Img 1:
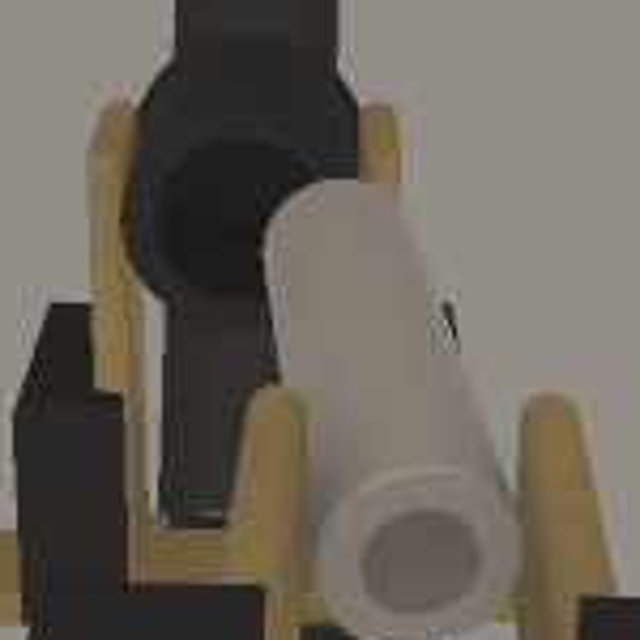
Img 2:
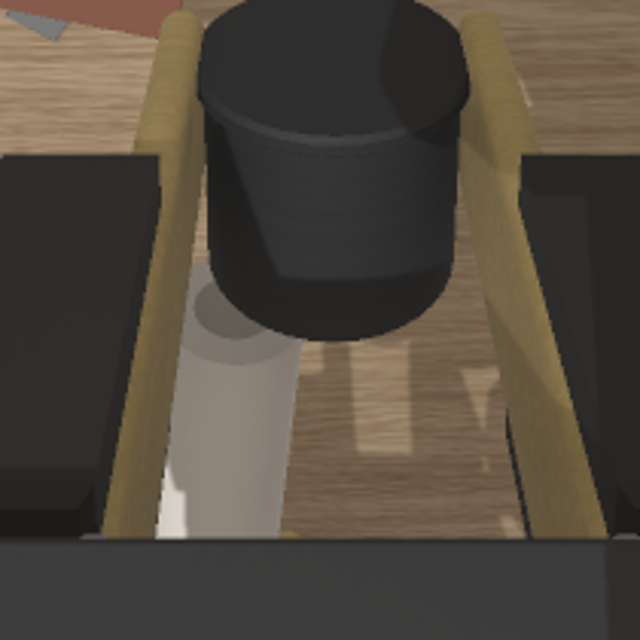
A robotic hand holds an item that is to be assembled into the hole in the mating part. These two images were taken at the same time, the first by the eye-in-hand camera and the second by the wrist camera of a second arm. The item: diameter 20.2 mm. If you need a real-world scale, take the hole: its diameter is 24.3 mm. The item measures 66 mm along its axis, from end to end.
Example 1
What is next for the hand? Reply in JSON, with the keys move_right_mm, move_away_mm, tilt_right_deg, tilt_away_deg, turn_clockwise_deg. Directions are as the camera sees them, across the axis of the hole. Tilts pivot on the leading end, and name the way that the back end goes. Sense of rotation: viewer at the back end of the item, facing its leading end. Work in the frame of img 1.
{"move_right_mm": -13.4, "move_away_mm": 1.7, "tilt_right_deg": -6, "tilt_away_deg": -1, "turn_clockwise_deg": 0}

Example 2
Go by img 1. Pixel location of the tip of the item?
(339, 249)

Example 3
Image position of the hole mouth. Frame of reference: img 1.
(241, 221)

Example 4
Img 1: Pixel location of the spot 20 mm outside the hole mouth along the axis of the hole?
(234, 285)

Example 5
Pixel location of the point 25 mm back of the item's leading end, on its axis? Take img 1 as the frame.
(363, 343)

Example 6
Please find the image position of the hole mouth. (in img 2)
(330, 244)

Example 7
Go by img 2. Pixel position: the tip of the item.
(234, 307)

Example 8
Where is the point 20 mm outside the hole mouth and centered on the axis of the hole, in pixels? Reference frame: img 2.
(329, 361)

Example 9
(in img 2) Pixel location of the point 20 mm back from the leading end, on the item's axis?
(223, 420)

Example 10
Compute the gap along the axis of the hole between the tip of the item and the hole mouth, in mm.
11.9 mm

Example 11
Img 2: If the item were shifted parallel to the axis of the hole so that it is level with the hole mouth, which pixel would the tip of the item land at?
(233, 237)

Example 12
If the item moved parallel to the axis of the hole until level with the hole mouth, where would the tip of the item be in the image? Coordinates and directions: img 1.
(338, 212)
